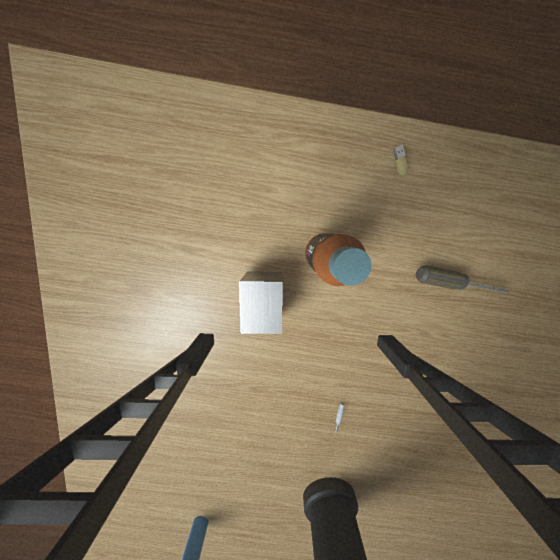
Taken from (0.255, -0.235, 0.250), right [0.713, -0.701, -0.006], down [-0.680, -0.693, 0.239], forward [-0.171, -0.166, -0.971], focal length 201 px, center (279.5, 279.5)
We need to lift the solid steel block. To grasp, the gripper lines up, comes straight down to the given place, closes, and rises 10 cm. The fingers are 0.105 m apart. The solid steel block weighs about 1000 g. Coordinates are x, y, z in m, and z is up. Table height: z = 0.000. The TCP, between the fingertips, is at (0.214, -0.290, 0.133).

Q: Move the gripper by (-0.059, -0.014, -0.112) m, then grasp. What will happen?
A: The fingers miss it, and close on air.

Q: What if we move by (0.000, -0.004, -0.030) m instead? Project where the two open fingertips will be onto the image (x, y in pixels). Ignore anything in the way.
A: (229, 322) and (362, 323)

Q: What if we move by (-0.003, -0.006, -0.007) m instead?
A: (220, 341) and (374, 343)
